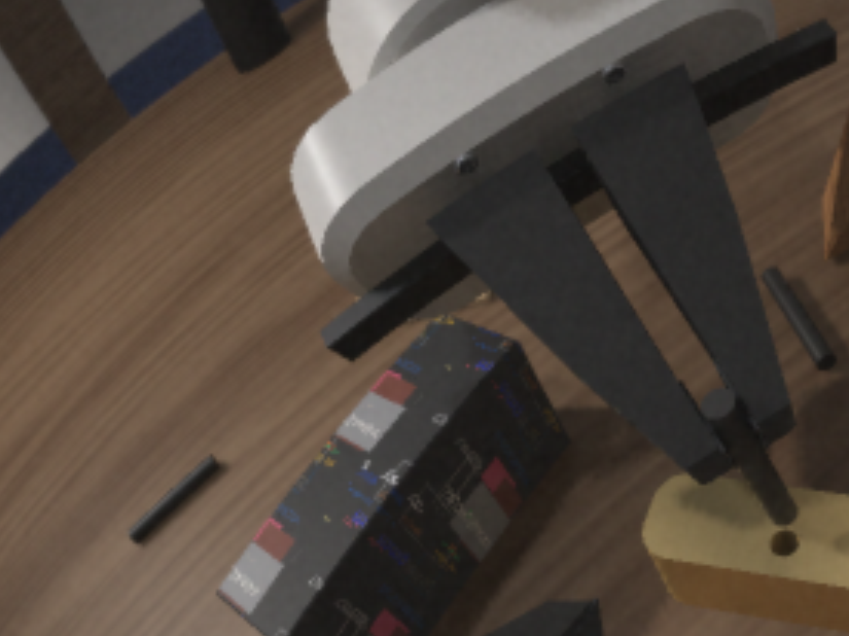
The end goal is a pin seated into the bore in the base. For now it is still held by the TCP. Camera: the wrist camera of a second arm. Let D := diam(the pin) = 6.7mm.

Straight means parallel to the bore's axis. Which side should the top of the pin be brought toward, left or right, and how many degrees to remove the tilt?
Right, 9°
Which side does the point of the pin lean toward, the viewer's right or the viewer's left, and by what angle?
The viewer's right, 9°
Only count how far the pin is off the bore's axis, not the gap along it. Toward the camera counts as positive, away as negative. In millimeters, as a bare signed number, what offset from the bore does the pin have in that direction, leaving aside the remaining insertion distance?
-1.8
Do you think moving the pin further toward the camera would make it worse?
No
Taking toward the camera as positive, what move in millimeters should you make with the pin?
1.8 mm
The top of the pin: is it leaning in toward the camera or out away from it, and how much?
In toward the camera, 3 degrees
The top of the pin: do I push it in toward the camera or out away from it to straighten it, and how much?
Out away from the camera, 3 degrees
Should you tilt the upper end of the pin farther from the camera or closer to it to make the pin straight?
farther
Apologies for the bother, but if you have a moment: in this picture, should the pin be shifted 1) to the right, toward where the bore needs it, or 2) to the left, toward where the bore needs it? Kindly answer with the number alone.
2
